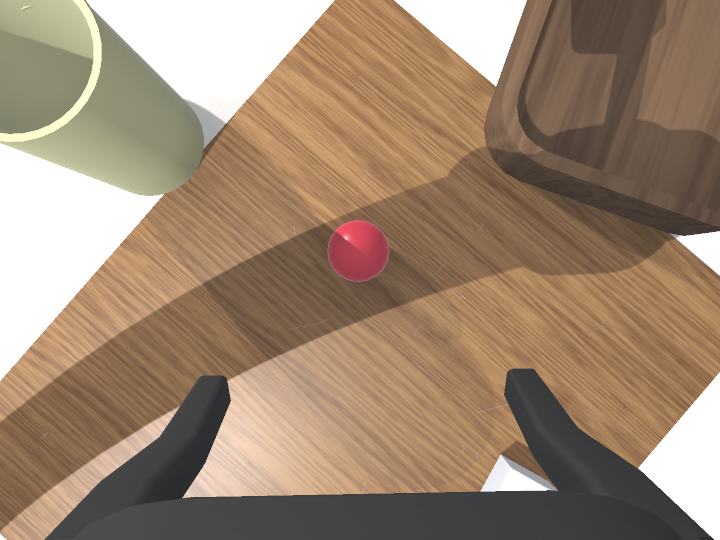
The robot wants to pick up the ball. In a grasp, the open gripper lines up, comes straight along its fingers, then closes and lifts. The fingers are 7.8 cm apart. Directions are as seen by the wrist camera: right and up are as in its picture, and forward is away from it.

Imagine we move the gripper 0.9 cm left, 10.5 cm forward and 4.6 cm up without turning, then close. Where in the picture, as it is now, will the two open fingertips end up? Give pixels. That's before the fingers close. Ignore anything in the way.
[272, 247] and [420, 244]

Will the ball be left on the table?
Yes.

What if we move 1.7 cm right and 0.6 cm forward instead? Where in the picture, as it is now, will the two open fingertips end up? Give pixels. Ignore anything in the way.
[293, 384] and [557, 378]

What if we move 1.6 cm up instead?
[229, 333] and [505, 327]

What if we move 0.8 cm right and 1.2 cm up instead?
[257, 346] and [534, 340]

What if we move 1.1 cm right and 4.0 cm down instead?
[266, 532] and [543, 526]
